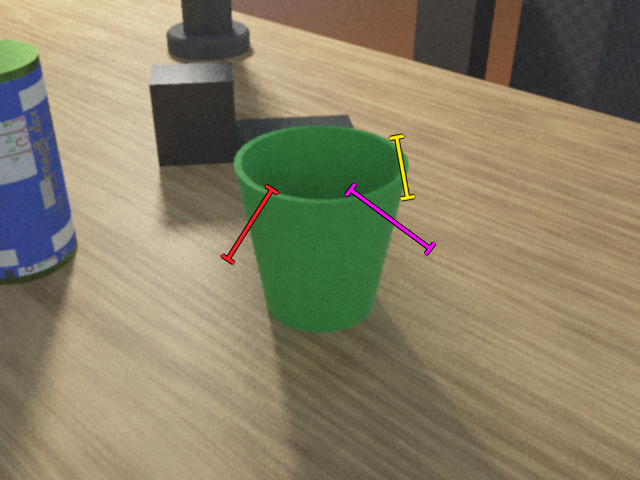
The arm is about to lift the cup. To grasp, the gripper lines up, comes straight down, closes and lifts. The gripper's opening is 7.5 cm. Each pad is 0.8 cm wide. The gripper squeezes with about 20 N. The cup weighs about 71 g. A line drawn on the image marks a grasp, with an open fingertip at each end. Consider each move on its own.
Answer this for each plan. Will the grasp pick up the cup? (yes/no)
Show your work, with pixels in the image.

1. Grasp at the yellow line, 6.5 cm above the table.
Open fingertips: (407, 197) and (396, 137)
Way in: a finger hits the cup at (408, 165).
Answer: no

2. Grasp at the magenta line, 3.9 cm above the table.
Open fingertips: (350, 189) and (430, 248)
Way in: clear.
The fingers overlap it by 4.6 cm from their tips.
They meet a corner or a slope.
That's too steep for friction to hold.
Answer: no
